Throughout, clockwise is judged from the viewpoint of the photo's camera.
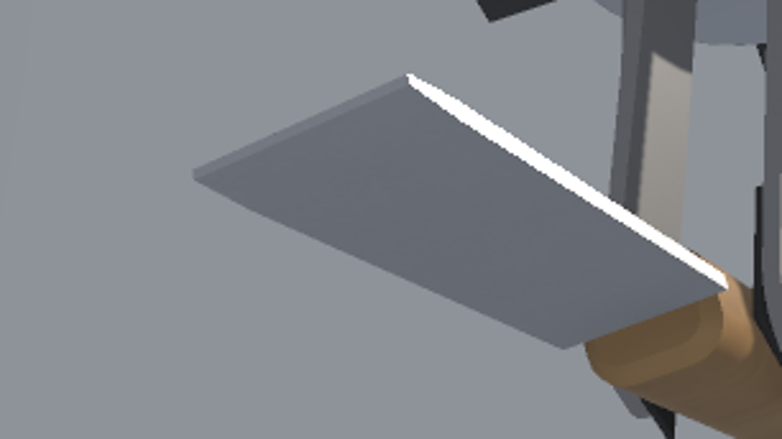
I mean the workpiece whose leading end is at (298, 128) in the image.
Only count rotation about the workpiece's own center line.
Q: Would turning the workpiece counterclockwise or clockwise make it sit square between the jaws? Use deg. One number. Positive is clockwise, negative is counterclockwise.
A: 6
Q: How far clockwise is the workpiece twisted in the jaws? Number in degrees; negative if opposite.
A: -6
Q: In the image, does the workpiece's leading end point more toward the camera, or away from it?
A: toward
